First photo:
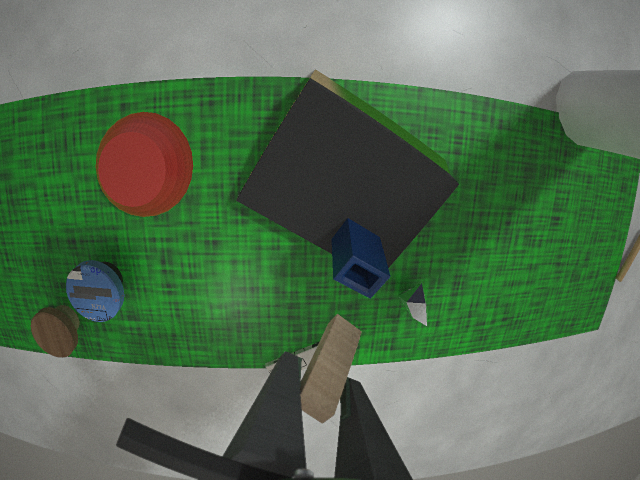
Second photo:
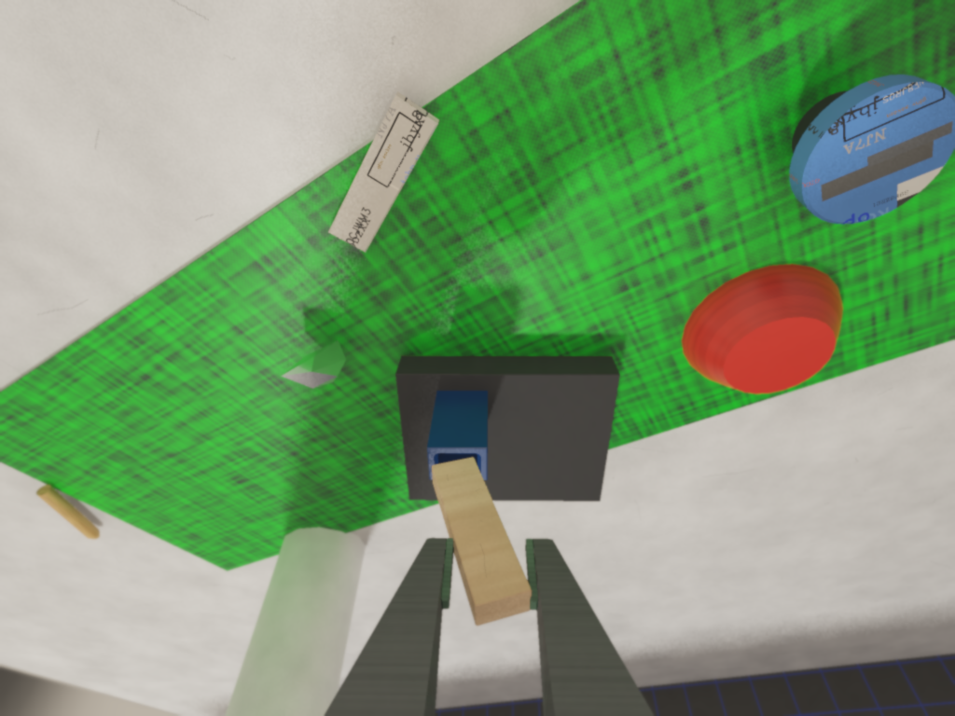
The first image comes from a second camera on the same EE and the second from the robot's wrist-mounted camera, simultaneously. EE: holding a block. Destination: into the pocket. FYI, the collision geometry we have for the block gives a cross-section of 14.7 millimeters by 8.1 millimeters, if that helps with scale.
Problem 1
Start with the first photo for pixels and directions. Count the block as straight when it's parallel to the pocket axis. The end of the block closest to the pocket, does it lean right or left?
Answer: It leans right.
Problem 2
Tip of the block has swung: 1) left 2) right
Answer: 2
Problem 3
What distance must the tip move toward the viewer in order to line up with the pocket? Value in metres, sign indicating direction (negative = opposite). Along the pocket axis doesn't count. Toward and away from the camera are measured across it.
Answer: 0.0122
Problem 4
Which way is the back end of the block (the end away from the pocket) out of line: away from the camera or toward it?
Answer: Toward it
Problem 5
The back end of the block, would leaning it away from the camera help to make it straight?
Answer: Yes
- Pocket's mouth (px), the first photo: (362, 278)
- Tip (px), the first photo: (344, 327)
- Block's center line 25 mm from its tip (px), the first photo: (331, 360)
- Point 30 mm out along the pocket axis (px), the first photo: (368, 319)
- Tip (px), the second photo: (453, 470)
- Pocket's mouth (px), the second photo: (457, 464)
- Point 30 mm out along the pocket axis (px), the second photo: (452, 524)
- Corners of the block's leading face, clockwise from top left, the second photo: (431, 464), (473, 456), (474, 474), (432, 483)
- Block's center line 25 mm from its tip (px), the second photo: (473, 524)
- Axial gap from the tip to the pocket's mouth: 0.0208 m
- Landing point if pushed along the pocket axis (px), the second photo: (456, 431)
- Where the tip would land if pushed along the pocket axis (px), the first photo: (342, 299)
